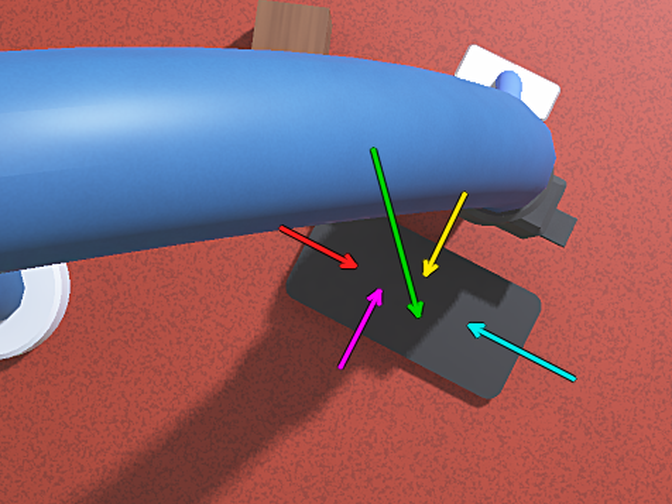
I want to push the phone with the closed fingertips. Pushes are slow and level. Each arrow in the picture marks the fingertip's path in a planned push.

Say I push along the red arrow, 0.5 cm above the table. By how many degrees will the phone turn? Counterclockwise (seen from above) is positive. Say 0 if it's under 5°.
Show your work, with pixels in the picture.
The push goes from (281, 228) to (354, 265).
In the picture, it goes mostly right.
The center of mass is at (413, 295).
The push's line passes through the center of mass.
Pushing right, through the center of mass, slides it with almost no turn.
Answer: 0
